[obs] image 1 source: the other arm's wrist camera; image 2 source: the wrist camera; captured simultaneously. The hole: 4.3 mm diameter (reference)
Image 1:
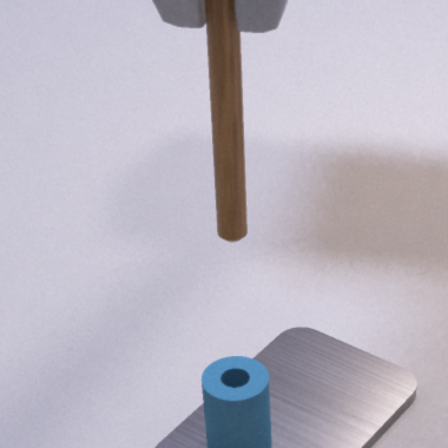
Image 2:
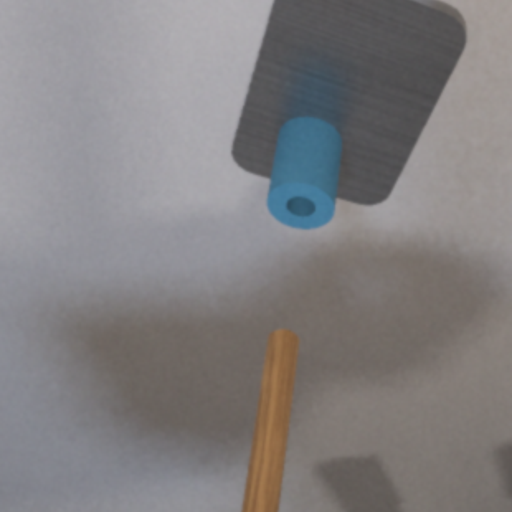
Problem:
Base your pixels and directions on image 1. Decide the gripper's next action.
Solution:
Shift the held component 1 mm left and 1 mm closer to the camera. Then guide it straight in.
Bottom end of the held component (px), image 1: [232, 236]
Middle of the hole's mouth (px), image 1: [235, 377]
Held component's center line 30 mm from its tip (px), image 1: [223, 26]
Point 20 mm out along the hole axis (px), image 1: [228, 268]
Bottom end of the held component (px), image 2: [284, 334]
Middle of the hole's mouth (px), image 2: [300, 206]
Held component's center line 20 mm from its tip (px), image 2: [265, 470]
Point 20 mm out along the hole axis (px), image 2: [285, 313]
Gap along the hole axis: 24 mm
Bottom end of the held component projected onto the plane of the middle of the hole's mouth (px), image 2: [303, 200]
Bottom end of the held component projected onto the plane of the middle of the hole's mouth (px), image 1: [240, 372]

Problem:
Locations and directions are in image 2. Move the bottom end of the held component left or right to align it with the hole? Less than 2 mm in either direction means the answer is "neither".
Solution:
neither
